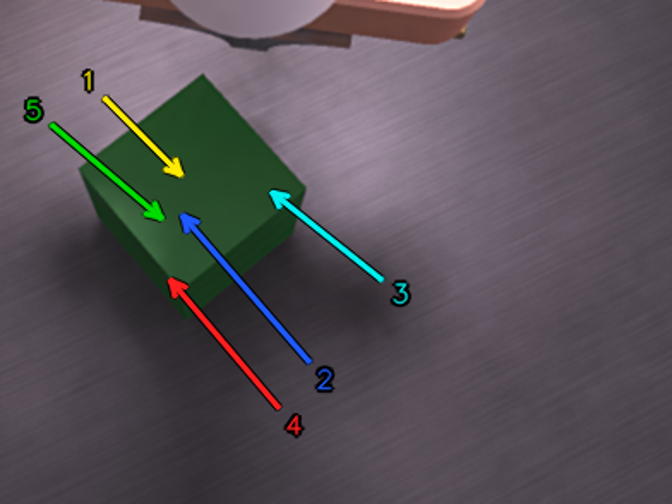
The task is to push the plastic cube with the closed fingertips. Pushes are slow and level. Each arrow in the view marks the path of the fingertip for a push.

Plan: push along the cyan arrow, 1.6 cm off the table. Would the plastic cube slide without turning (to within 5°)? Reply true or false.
false
